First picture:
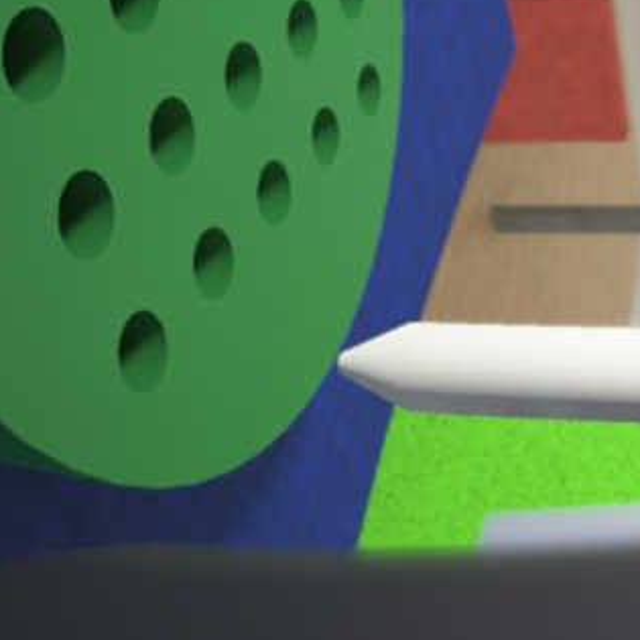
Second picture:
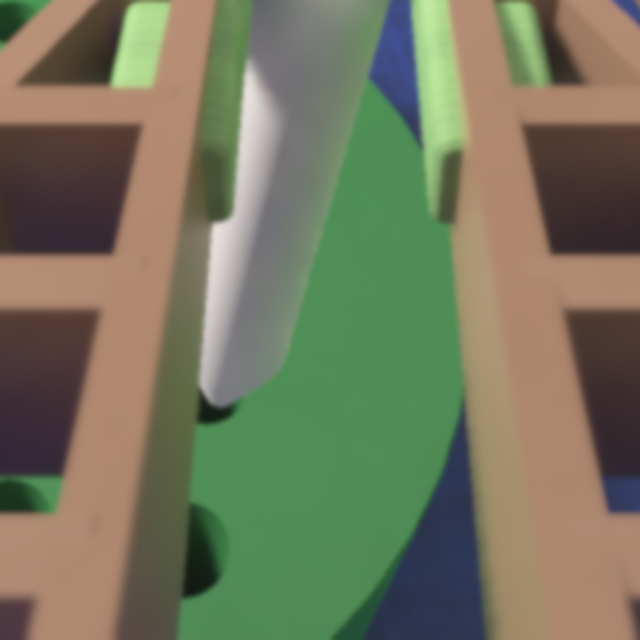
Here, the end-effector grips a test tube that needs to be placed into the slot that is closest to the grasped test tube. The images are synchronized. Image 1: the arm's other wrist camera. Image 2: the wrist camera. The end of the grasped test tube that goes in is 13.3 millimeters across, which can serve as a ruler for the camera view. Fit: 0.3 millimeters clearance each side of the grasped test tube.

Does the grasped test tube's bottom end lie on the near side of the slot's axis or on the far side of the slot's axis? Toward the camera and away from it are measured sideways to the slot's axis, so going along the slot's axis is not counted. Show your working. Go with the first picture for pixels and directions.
The first picture: tip at x=343, y=363, slot at x=143, y=351
The second picture: tip at x=220, y=394, slot at x=183, y=548
Let g be the gap along the axis, d the offset away from the first picture's camera, and s the offset downward in the first picture
s ≈ -0.5 mm
In the first picture it looks 31.2 mm out along the axis: 0.76 g + 0.65 d = 31.2
In the second picture it looks 0.0 mm across the axis (right is positive): 0.58 d + 0.82 s = 0.0
Solving: g = 40.4 mm, d = 0.7 mm
So: Far side
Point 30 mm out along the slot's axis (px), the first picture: x=284, y=362
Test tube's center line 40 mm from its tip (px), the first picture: x=594, y=374
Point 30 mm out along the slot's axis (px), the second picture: x=208, y=442
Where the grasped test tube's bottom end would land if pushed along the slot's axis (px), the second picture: x=185, y=543
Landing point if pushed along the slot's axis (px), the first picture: x=146, y=349
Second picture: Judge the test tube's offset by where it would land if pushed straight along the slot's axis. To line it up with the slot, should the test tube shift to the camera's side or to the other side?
the camera's side
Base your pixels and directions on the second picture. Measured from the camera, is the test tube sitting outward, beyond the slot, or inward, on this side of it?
Outward
